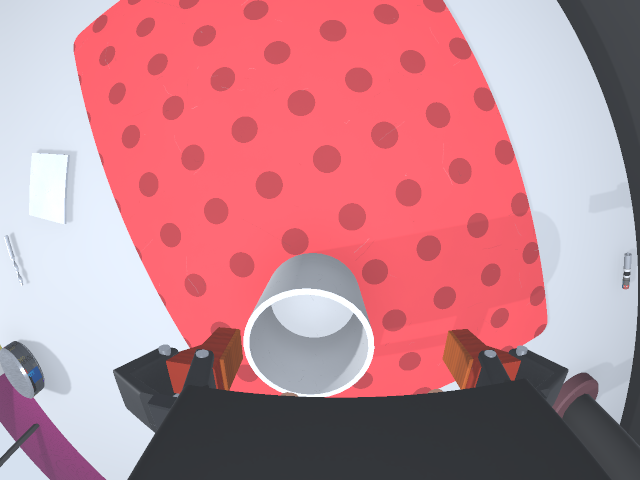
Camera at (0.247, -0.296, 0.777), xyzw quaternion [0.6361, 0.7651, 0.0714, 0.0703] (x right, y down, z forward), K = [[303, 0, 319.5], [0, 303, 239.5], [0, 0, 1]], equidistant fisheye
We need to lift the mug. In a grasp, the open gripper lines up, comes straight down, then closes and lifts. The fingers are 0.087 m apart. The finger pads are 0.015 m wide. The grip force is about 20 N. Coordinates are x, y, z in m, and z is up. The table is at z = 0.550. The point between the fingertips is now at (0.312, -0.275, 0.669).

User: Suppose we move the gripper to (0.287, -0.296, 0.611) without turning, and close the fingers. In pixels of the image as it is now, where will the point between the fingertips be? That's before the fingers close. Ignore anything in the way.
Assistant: (311, 250)

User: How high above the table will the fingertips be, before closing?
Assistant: 0.061 m

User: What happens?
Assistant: The fingers miss it, and close on air.
